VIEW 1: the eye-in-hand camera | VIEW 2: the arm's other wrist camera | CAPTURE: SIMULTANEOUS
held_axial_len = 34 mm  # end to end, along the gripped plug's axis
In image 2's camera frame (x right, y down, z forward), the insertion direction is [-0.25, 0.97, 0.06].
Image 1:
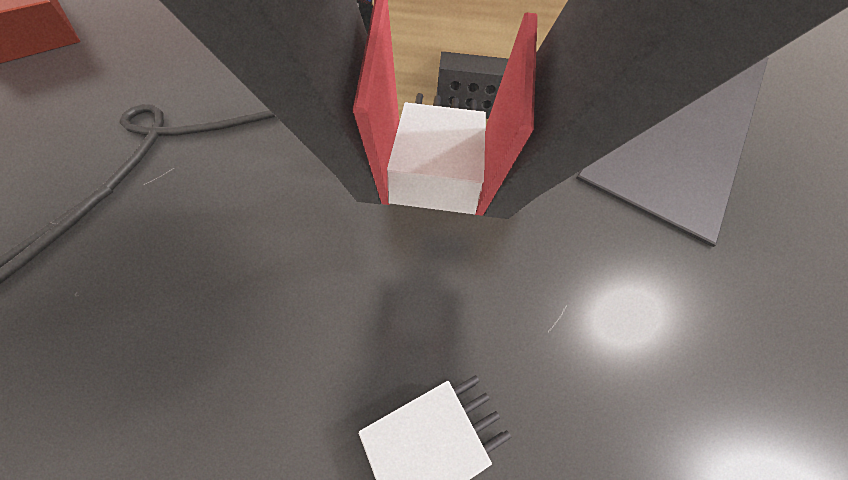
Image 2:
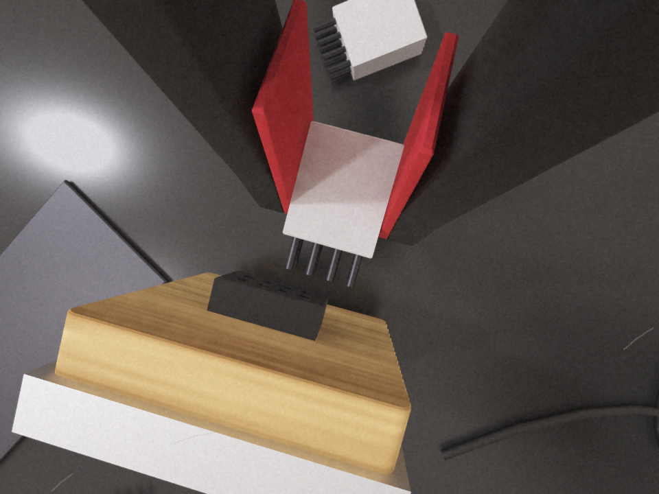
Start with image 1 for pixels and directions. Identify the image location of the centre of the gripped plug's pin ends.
[445, 107]
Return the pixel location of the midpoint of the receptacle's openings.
[480, 96]
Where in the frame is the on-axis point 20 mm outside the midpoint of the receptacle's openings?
[478, 143]
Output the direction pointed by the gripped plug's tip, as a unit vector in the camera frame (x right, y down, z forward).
[0.13, -0.79, 0.60]
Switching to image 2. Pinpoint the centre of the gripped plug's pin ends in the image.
[320, 275]
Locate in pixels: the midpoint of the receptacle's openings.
[276, 286]
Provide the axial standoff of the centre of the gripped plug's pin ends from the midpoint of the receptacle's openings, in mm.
5.3 mm
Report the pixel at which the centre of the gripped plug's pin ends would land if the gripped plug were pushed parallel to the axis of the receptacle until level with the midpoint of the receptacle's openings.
[315, 296]
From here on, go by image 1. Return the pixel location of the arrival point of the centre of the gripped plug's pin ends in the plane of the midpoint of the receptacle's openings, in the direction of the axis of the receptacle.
[446, 95]
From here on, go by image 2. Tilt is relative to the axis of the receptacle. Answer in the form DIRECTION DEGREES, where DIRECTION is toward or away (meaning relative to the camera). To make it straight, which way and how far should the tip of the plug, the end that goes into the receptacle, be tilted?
toward 4
